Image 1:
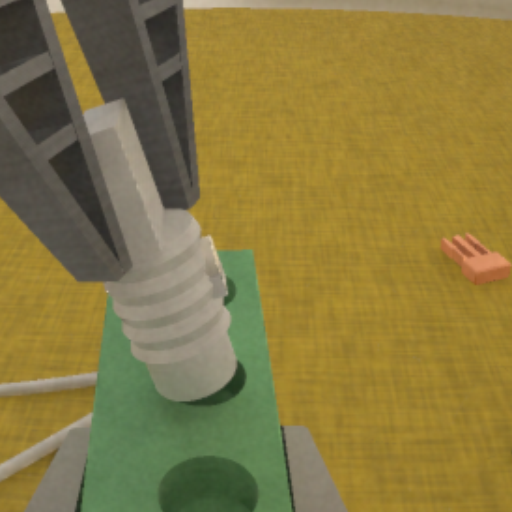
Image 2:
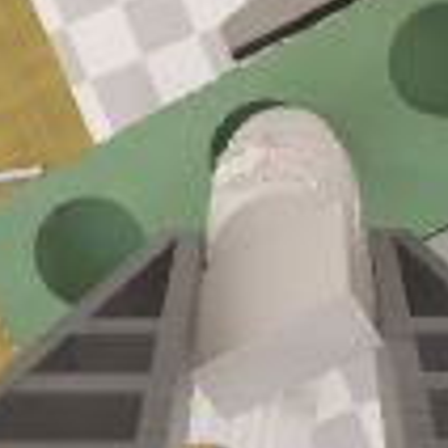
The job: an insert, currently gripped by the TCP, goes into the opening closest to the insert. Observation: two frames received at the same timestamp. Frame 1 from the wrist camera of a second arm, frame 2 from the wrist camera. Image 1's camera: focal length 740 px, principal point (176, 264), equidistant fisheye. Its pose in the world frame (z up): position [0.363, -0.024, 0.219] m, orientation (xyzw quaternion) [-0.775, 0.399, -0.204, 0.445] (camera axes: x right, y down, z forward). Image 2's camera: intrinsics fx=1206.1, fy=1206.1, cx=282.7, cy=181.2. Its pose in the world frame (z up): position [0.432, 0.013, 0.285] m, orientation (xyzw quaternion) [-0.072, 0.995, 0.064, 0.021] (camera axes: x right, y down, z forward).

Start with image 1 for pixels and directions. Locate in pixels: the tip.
(196, 375)
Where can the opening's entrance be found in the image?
(203, 376)
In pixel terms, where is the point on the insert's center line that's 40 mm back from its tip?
(109, 143)
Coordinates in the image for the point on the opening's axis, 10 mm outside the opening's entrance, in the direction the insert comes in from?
(202, 328)
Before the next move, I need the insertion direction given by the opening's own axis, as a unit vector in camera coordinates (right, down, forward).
[0.04, 0.84, 0.54]
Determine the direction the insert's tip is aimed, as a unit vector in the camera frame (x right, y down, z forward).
[0.31, 0.86, 0.41]
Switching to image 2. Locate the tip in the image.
(285, 159)
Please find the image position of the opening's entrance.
(266, 158)
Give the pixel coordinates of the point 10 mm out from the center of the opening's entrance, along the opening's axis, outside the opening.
(263, 166)
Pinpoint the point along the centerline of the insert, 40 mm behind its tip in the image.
(285, 334)
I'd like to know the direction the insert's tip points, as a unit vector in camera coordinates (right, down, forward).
[0.00, -0.41, 0.91]
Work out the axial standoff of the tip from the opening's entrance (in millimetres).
2.1 mm
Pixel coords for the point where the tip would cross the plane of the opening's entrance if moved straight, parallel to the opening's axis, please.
(285, 157)
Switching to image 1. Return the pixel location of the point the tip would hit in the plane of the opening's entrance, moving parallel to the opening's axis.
(197, 384)
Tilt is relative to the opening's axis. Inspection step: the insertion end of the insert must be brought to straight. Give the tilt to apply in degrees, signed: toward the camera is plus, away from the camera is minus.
-7°
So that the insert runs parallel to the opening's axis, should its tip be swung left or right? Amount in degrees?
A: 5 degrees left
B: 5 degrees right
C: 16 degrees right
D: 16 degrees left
D
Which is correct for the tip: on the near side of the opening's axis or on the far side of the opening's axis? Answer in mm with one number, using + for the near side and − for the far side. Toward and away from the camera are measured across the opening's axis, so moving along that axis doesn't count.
2.0
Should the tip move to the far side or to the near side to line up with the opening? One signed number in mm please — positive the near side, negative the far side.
-2.0
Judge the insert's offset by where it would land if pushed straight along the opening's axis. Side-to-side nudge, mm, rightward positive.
1.0 mm
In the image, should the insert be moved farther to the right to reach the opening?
Yes
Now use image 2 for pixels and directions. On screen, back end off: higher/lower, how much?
Lower, 17°
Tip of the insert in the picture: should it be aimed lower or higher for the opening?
lower
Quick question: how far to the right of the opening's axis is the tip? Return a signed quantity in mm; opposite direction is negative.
2.3
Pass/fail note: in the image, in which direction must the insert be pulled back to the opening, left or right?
Left
